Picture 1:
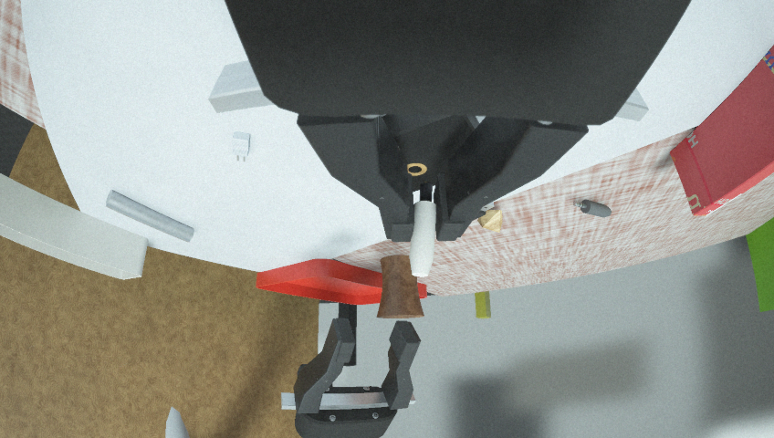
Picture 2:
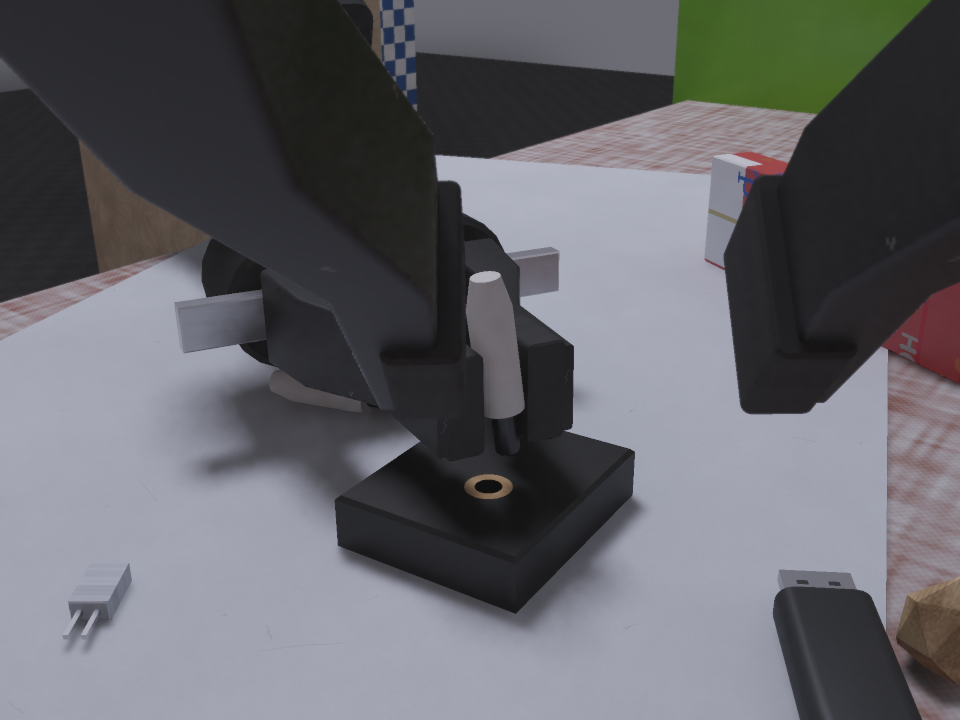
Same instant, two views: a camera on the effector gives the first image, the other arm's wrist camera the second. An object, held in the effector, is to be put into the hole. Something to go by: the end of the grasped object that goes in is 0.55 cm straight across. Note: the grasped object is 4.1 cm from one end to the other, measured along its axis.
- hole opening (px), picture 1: (415, 169)
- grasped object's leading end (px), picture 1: (426, 184)
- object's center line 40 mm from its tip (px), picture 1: (420, 272)
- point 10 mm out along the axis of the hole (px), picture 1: (416, 188)
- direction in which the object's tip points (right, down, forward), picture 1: [0.11, -0.92, 0.38]
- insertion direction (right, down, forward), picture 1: [-0.01, -0.93, 0.37]
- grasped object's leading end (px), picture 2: (508, 452)
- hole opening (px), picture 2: (488, 486)
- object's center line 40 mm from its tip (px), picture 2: (485, 282)
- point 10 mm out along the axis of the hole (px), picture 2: (488, 446)
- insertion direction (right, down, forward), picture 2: [0.01, 0.92, 0.39]
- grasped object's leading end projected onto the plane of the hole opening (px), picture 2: (508, 482)
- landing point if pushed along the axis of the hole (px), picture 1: (425, 169)
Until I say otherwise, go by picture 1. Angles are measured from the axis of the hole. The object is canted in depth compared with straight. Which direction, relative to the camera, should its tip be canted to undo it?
Toward the camera
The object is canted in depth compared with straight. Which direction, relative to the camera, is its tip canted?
Away from the camera
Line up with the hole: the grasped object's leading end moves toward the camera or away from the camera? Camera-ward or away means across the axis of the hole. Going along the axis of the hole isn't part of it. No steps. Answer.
toward
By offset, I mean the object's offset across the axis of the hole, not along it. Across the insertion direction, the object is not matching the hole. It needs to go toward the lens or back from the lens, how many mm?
Toward the lens, 0.6 mm.
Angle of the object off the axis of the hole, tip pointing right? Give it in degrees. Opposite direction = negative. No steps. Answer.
6.7
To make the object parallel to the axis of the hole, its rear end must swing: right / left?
right
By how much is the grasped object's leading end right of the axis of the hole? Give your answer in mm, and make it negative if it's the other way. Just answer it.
4.7
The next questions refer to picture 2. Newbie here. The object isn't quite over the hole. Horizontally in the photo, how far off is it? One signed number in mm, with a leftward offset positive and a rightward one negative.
-4.3 mm
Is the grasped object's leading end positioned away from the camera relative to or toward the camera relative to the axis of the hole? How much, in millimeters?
away, 2.0 mm
